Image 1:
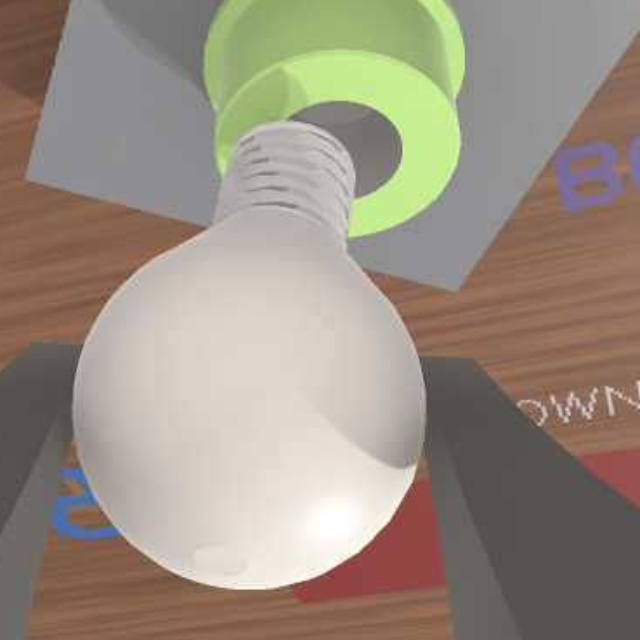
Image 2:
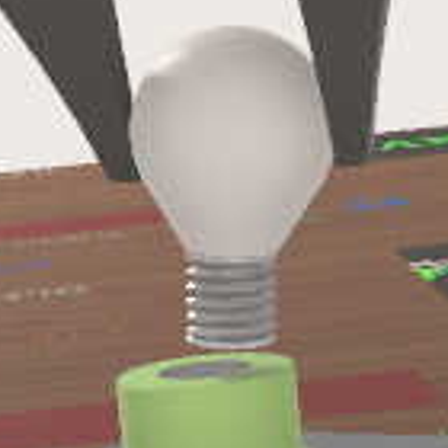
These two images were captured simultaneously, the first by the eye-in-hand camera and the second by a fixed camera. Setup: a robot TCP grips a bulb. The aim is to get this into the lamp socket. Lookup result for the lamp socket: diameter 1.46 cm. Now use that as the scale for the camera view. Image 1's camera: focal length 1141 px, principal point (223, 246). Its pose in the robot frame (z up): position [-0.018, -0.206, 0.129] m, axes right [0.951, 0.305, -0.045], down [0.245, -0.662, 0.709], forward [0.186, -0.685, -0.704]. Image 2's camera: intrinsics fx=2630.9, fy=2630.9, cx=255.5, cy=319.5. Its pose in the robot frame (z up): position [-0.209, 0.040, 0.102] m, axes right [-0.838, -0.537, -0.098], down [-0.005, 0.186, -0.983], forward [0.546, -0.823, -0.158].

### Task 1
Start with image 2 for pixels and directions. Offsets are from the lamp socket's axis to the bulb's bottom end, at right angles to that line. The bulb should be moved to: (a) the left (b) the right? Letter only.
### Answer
a
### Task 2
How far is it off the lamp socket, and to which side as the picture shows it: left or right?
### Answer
4 mm to the right
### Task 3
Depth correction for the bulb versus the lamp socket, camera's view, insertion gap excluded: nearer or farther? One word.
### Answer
farther
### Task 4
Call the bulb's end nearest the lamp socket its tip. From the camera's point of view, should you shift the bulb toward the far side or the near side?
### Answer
The far side
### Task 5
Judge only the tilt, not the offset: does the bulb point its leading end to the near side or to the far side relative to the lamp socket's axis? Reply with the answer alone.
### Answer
Far side
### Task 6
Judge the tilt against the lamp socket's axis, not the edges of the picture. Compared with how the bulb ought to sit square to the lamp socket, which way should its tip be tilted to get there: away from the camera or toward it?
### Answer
Toward it
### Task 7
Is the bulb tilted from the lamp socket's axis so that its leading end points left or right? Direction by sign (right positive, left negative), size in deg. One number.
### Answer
-6
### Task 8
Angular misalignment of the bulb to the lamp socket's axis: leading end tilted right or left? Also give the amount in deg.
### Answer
Left, 6 degrees
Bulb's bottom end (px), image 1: (291, 168)
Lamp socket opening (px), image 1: (336, 153)
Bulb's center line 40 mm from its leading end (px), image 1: (234, 484)
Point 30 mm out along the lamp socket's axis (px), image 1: (344, 365)
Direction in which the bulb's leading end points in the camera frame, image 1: [0.16, -0.70, 0.70]
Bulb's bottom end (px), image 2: (230, 341)
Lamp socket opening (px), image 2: (204, 369)
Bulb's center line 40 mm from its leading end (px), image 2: (234, 75)
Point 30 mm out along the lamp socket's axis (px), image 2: (184, 173)
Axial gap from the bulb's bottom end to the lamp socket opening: 4 mm
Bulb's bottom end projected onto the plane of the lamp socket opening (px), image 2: (233, 370)
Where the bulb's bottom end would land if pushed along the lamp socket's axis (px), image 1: (291, 141)
